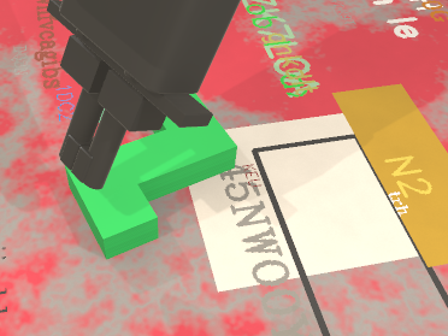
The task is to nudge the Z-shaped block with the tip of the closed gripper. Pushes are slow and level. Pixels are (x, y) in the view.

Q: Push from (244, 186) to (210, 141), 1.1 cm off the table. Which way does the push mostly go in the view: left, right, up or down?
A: up

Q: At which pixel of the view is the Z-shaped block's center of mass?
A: (152, 166)

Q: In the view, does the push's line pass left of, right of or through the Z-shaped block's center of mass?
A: Right of it

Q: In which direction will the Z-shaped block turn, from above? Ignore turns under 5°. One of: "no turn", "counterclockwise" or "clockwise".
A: counterclockwise
